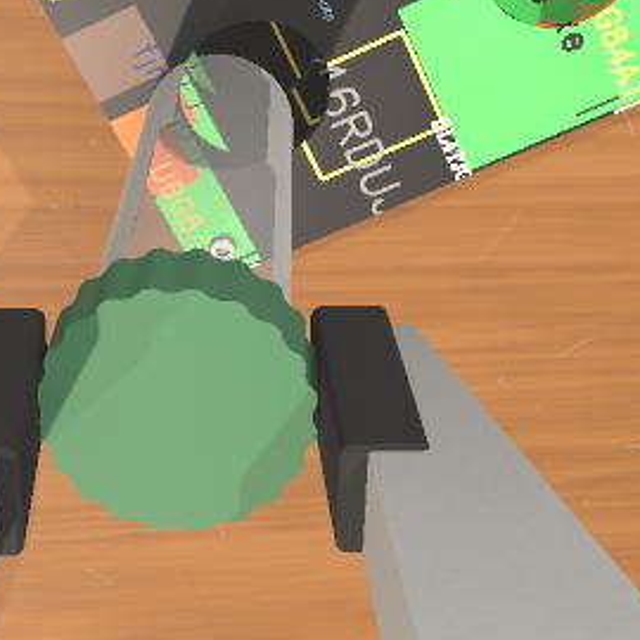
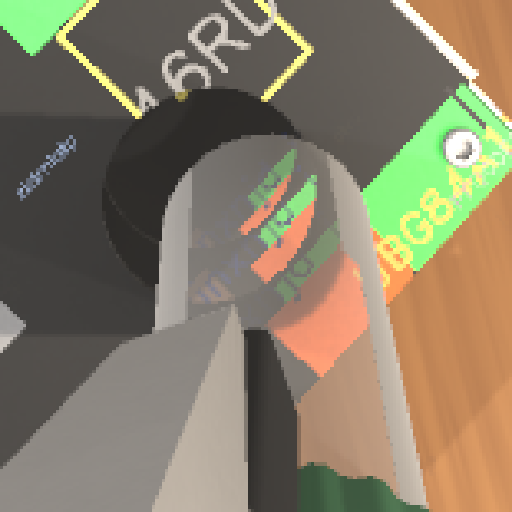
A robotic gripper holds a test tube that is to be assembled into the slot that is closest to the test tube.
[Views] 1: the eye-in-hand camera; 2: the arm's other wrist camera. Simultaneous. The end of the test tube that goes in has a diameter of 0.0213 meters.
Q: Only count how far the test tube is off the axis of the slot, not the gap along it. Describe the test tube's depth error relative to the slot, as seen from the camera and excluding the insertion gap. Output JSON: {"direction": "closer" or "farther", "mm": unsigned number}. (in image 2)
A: {"direction": "farther", "mm": 5.0}

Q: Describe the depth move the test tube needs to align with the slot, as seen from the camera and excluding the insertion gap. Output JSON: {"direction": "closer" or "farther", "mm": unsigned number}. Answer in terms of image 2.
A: {"direction": "closer", "mm": 5.0}

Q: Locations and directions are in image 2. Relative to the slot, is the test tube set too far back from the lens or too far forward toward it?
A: Too far back from the lens, 5.0 mm.

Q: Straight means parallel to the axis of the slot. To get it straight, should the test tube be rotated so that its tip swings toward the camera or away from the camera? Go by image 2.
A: Away from the camera

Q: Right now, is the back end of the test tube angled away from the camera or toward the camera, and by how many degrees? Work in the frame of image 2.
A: Away from the camera, 5 degrees

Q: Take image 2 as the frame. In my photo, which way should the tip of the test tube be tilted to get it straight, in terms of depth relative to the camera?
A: Away from the camera

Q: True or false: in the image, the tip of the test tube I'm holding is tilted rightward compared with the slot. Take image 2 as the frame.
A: True

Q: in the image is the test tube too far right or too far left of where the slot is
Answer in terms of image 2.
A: too far right

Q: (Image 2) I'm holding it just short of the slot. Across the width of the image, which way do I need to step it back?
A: To the left.

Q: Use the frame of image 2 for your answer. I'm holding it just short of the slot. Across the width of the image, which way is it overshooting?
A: To the right.
